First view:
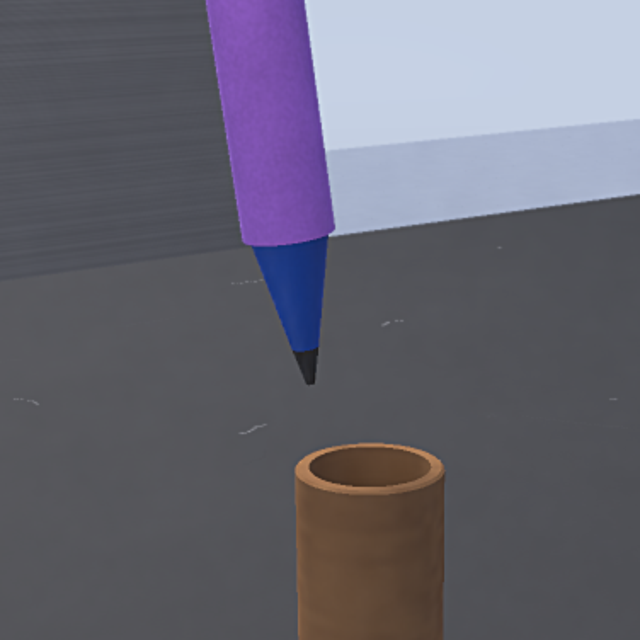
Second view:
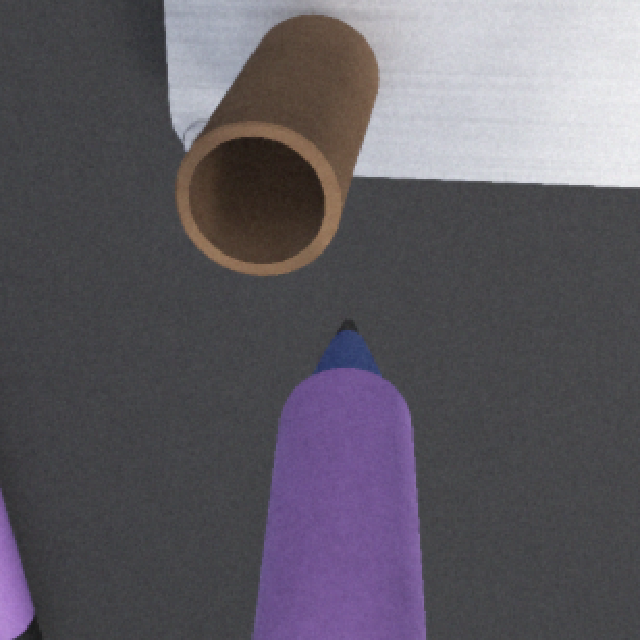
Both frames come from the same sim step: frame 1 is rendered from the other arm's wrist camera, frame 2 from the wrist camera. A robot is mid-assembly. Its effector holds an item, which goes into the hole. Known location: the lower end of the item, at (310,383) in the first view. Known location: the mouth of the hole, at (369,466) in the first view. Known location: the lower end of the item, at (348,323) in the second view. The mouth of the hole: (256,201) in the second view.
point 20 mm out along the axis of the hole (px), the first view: (369,322)
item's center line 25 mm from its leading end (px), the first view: (285,212)
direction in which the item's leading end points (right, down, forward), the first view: [0.13, 0.95, 0.30]
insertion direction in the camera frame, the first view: [0.01, 0.96, 0.28]
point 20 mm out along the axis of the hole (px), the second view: (219,281)
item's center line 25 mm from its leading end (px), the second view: (345,445)
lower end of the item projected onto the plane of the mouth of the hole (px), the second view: (356,291)
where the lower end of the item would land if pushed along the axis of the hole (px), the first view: (311,433)
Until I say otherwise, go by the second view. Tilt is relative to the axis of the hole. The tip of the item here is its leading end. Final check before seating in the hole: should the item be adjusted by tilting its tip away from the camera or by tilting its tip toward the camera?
It should be adjusted by tilting its tip 4.9° toward the camera.
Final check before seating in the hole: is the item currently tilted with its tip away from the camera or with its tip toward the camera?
It is tilted with its tip 4.9° away from the camera.
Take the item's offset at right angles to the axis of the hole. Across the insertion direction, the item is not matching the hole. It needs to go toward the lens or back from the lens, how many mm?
Toward the lens, 7.2 mm.
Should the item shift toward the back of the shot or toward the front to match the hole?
Toward the front
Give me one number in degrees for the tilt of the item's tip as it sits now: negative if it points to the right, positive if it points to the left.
+5.0°
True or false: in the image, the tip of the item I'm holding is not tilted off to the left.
False
